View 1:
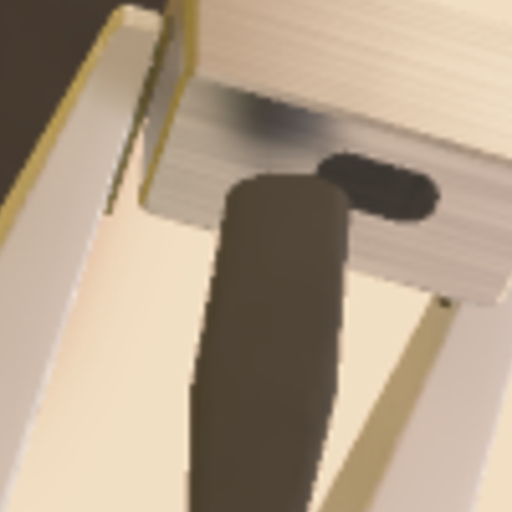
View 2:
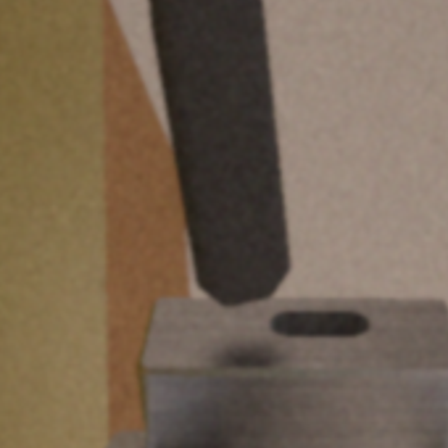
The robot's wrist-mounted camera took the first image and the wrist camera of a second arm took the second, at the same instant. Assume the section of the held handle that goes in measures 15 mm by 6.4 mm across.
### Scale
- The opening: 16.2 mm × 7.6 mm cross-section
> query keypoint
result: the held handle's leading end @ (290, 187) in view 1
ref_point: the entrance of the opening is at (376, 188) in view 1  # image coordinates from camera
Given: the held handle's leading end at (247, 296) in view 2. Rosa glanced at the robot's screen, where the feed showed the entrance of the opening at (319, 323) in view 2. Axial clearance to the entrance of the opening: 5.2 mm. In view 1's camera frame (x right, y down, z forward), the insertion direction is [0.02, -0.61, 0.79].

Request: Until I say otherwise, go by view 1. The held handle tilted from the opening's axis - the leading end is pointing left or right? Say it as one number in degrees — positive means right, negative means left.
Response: 4.8
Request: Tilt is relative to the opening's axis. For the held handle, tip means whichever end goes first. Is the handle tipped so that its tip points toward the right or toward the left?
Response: Its tip points toward the right.
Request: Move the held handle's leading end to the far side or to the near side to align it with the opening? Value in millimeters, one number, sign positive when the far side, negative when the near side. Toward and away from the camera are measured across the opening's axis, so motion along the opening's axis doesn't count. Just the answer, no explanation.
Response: 4.2
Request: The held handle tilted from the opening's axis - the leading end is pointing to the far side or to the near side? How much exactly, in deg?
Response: far side, 2.0 degrees
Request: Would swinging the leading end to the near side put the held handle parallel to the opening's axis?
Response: yes
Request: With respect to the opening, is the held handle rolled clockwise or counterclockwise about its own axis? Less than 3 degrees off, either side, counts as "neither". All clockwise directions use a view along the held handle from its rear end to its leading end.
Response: counterclockwise
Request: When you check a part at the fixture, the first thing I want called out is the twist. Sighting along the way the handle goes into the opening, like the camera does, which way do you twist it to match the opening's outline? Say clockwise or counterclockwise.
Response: clockwise
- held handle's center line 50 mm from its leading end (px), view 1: (257, 434)
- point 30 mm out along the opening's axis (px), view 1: (392, 326)
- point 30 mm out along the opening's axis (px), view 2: (323, 144)
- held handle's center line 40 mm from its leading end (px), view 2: (210, 36)
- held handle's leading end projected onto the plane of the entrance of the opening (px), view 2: (248, 324)
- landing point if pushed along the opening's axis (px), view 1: (289, 166)
